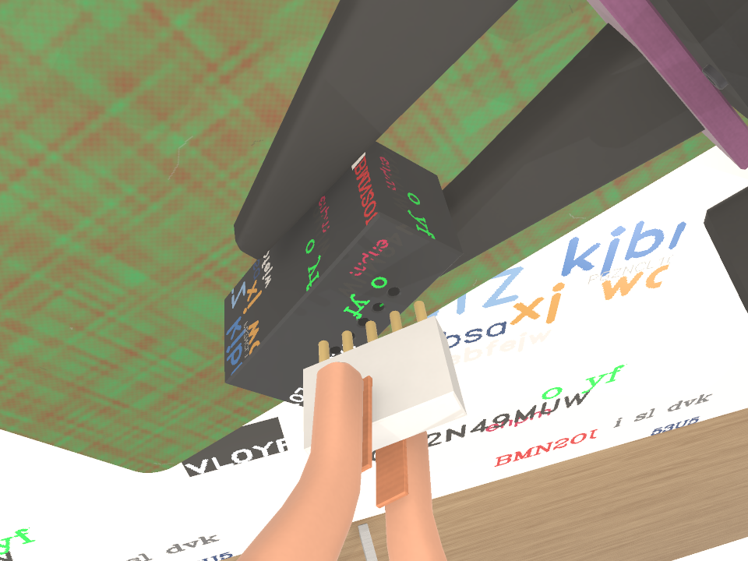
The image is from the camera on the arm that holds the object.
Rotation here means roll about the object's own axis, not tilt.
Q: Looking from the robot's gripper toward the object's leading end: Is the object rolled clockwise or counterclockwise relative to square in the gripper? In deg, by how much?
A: Clockwise, 16°
